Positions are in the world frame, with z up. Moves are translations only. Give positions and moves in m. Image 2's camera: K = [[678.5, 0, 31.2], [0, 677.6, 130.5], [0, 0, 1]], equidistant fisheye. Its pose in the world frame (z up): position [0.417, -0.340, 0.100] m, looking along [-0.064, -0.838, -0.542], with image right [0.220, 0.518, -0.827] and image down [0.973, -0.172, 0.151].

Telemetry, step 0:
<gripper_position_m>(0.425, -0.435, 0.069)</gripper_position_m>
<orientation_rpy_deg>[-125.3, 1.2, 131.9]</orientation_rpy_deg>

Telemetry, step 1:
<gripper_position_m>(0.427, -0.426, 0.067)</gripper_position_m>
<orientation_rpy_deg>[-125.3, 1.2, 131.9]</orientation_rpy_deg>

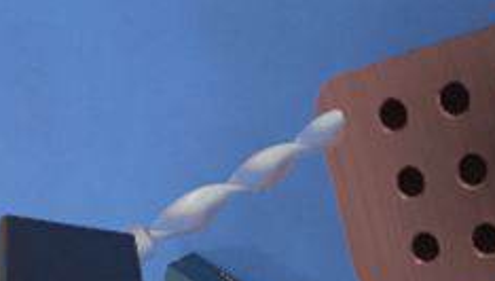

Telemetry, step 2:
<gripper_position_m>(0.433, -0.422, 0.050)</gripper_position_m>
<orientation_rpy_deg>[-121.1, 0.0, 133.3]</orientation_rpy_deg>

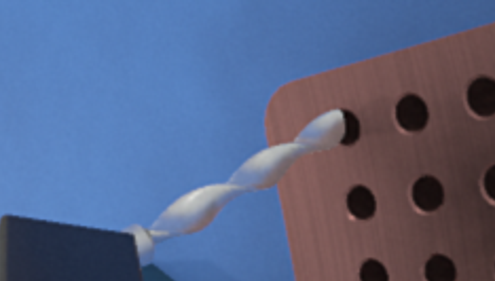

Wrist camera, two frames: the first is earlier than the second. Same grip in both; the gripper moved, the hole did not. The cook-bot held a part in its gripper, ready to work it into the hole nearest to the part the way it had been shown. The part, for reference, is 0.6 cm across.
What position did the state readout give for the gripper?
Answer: (0.433, -0.422, 0.050)
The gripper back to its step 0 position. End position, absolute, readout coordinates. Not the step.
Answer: (0.425, -0.435, 0.069)
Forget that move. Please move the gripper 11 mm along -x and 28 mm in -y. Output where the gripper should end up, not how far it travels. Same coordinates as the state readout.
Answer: (0.422, -0.450, 0.050)
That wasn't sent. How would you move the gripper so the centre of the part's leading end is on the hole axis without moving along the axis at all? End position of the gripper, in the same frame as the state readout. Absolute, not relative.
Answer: (0.434, -0.422, 0.050)
